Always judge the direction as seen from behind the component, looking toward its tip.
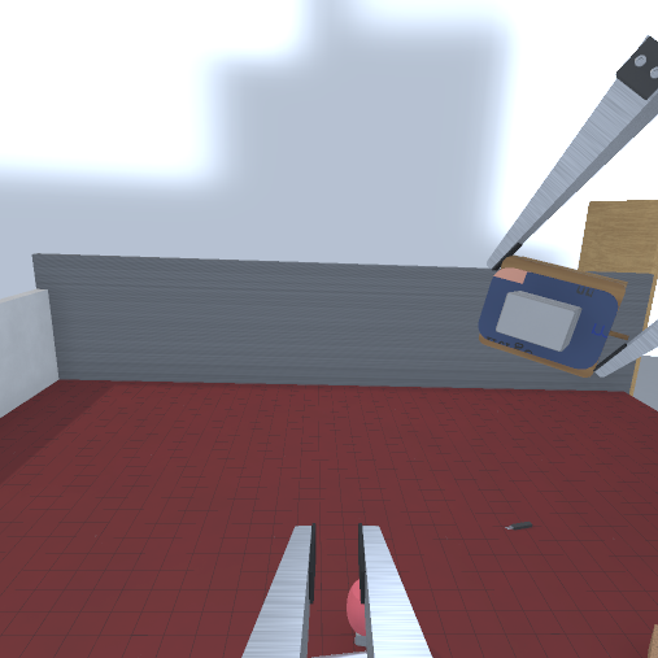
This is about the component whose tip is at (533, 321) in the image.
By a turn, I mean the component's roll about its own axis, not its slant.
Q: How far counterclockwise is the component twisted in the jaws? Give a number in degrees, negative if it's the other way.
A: -29
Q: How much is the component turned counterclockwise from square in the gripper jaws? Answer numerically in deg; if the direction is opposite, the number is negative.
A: -29
